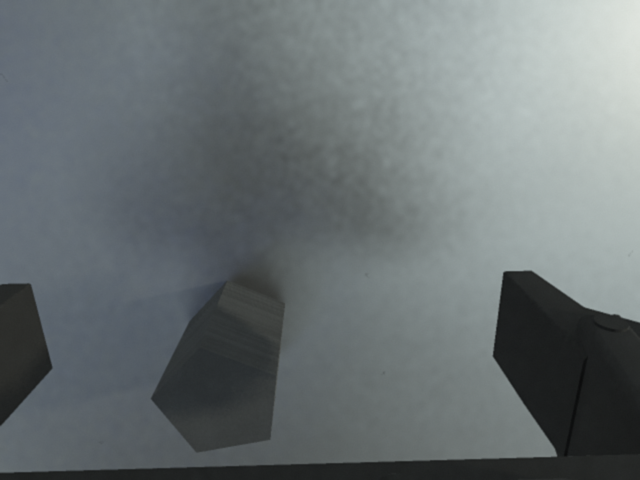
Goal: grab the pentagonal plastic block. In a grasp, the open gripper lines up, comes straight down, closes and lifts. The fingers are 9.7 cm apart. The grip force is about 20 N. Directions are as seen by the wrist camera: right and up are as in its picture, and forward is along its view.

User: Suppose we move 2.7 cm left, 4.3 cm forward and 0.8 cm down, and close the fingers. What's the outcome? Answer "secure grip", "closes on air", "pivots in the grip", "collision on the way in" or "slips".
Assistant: secure grip
